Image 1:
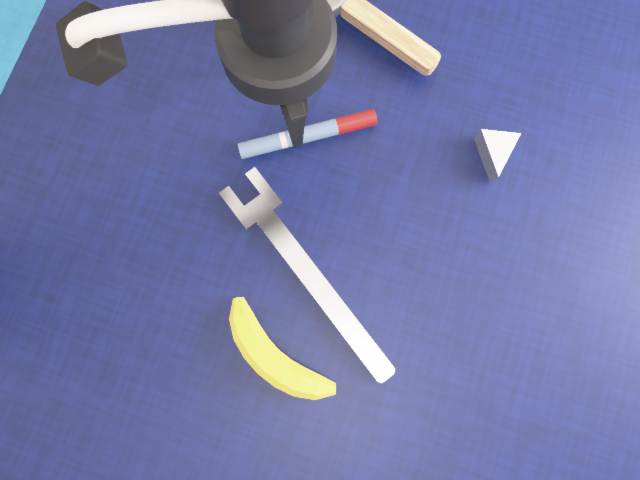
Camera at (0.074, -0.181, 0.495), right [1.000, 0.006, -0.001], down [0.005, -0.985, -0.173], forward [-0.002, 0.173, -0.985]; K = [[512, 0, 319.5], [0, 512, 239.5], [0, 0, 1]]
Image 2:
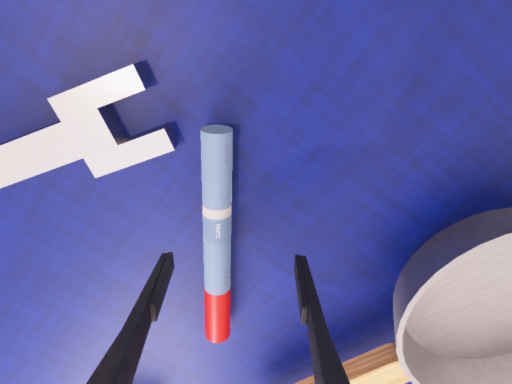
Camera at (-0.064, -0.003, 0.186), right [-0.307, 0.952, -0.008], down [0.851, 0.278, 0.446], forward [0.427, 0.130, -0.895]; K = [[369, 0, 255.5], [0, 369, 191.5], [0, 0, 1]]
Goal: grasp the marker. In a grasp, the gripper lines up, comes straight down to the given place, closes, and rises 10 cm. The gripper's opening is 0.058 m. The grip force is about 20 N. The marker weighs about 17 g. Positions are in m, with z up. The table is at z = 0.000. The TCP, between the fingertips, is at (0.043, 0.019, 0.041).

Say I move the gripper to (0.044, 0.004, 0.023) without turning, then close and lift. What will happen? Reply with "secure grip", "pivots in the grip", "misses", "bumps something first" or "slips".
misses

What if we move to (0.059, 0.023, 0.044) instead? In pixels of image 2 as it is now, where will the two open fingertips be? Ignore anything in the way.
(173, 289) and (290, 291)

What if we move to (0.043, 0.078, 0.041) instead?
(288, 289) and (404, 291)

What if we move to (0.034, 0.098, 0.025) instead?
(326, 266) and (434, 268)

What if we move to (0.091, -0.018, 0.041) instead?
(85, 312) and (196, 314)
